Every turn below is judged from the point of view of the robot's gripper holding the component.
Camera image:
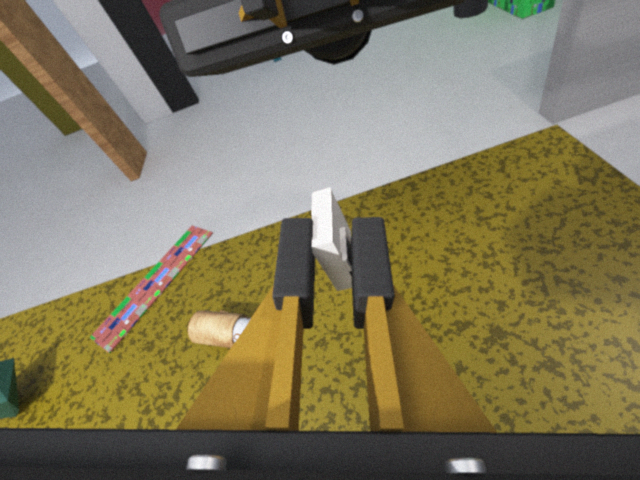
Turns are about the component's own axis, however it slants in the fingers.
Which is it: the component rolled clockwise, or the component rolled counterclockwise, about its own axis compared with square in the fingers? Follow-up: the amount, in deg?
counterclockwise, 19.1°
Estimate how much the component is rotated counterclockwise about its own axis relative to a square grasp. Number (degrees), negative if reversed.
+19.1
